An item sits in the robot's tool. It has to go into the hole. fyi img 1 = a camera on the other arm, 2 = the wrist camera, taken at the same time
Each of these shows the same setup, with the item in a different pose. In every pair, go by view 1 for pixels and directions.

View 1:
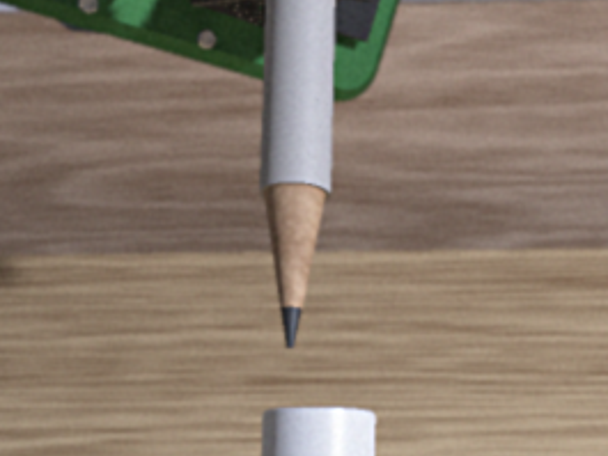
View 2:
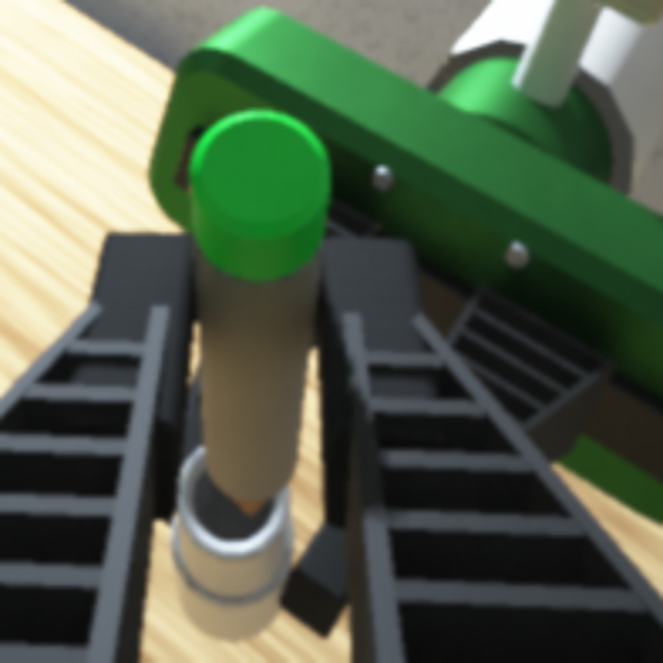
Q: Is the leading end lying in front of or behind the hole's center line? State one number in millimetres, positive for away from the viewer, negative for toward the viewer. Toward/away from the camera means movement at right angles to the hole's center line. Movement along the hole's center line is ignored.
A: 3
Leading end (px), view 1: (289, 348)
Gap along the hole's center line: 11 mm

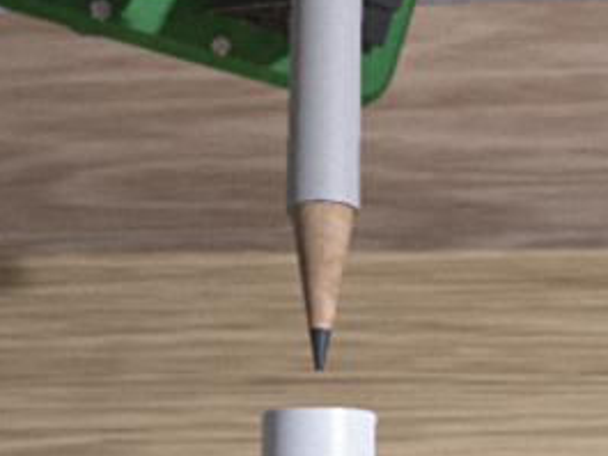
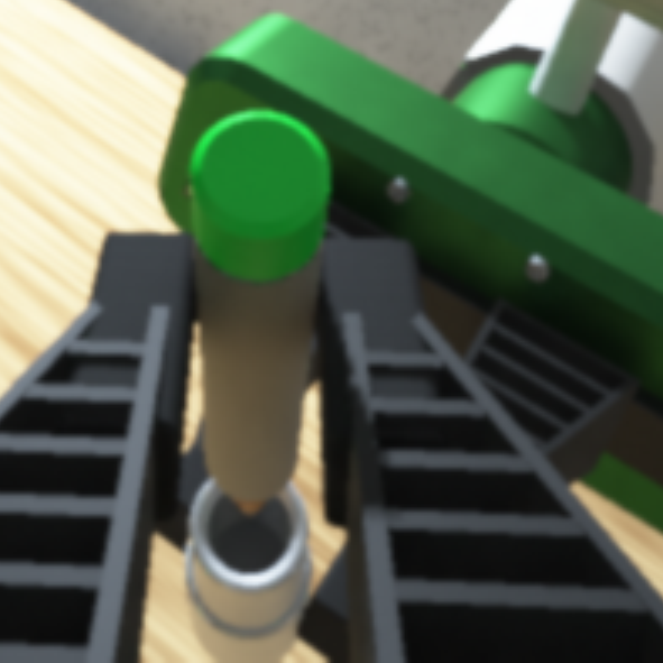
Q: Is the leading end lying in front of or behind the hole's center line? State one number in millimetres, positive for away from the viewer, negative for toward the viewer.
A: 0
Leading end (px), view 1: (319, 371)
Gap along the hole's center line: 7 mm

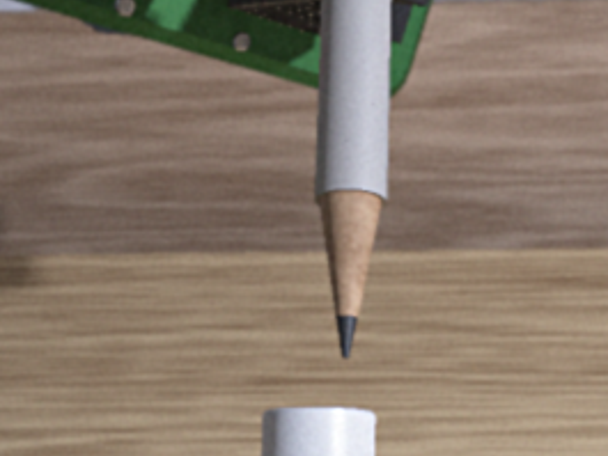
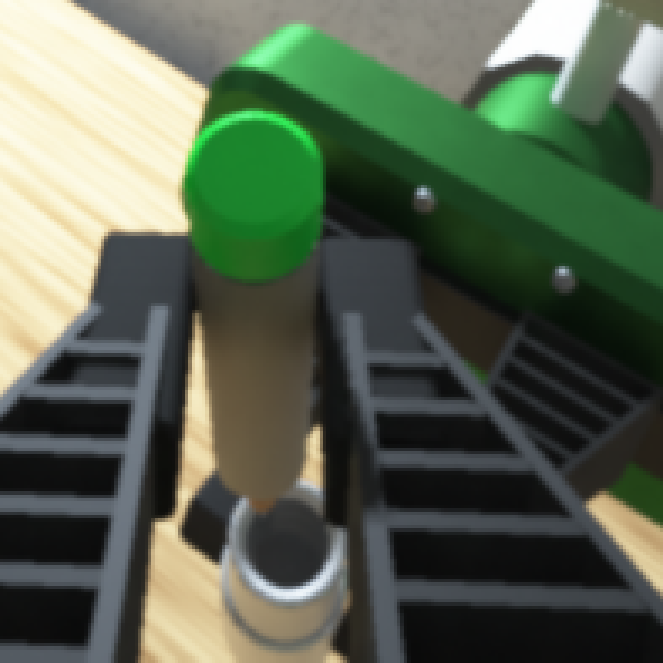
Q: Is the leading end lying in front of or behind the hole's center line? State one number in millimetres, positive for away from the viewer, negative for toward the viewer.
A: 1
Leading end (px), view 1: (345, 357)
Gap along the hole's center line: 9 mm
